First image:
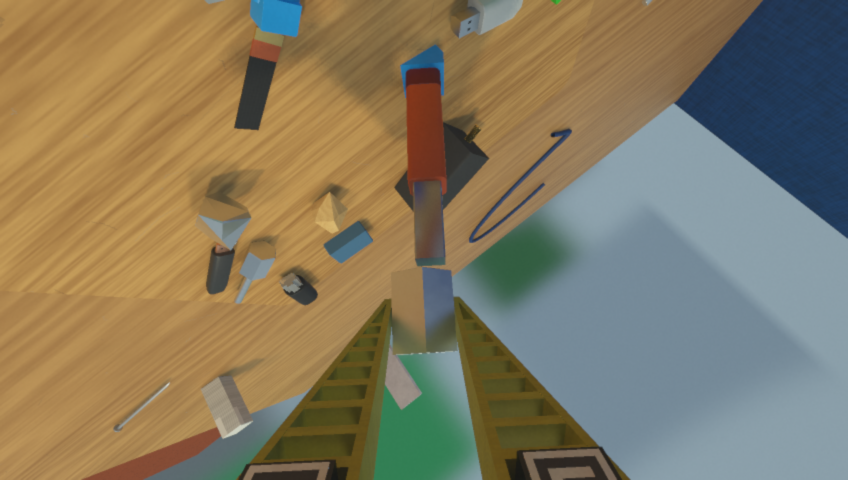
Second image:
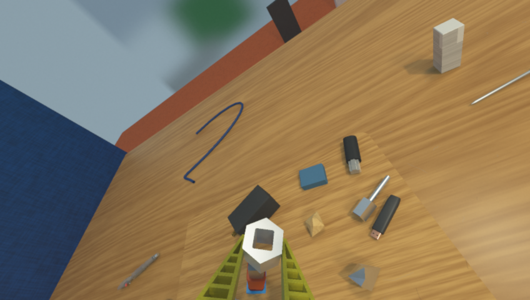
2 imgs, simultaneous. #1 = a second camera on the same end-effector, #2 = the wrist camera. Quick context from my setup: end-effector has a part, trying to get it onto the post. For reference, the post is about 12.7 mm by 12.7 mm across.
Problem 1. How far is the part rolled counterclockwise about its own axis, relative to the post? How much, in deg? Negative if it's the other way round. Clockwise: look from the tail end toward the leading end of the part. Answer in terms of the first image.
-6

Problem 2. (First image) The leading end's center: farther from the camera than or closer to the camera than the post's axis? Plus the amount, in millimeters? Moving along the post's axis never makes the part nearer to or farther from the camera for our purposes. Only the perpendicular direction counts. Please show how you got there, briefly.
The first image: leading end at (420, 275), post at (430, 261)
The second image: leading end at (263, 252), post at (256, 261)
Let g be the gap along the axis, d the offset away from the first image's camera, and s the offset to the right in the first image
s ≈ -4.6 mm
In the first image it looks 5.6 mm out along the axis: 0.96 g + 0.27 d = 5.6
In the second image it looks 5.9 mm out along the axis: 0.21 g + 0.97 d + 0.1 s = 5.9
Solving: g = 4.2 mm, d = 5.6 mm
Answer: farther, 5.6 mm
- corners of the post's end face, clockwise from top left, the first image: (414, 258), (445, 256), (445, 265), (417, 266)
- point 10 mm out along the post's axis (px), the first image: (431, 285)
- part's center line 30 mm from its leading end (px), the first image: (424, 346)
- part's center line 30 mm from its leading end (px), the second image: (263, 240)
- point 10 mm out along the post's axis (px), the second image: (256, 258)
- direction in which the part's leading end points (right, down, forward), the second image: [-0.03, 0.65, 0.76]
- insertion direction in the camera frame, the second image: [-0.05, 0.65, 0.76]
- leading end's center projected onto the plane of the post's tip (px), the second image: (263, 253)
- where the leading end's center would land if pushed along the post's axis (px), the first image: (420, 265)

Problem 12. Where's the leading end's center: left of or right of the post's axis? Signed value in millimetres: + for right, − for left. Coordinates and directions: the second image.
4.9

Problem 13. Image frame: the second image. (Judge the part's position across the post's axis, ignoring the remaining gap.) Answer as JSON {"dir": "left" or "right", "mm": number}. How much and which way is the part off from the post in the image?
{"dir": "right", "mm": 4.9}
